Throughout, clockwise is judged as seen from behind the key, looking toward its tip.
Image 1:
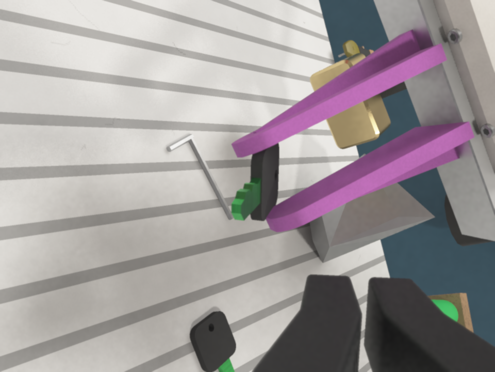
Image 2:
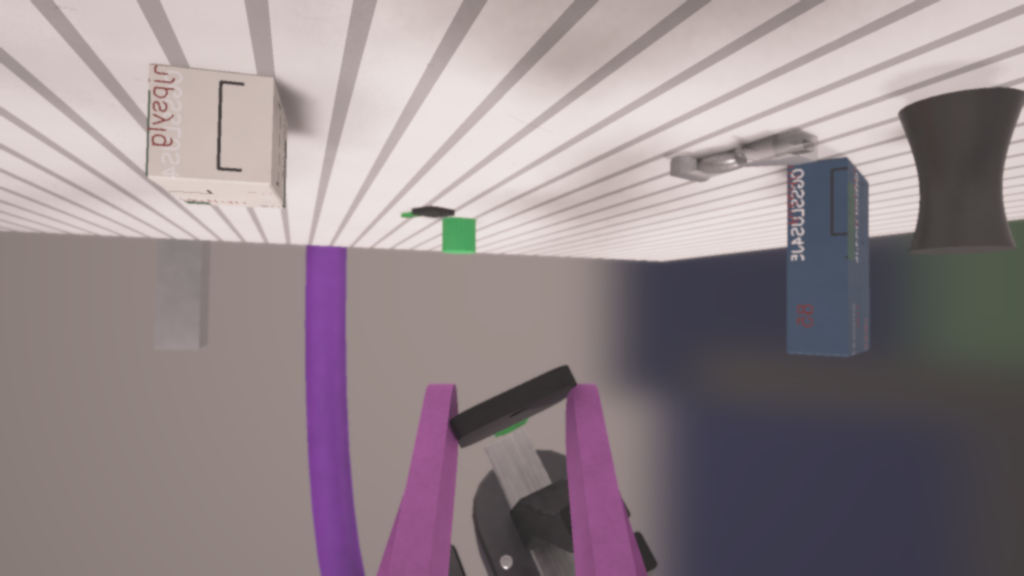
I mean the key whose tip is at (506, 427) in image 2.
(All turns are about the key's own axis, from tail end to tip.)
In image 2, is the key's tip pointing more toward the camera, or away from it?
Away
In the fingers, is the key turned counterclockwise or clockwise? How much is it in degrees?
25 deg counterclockwise
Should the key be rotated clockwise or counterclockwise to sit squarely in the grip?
Clockwise
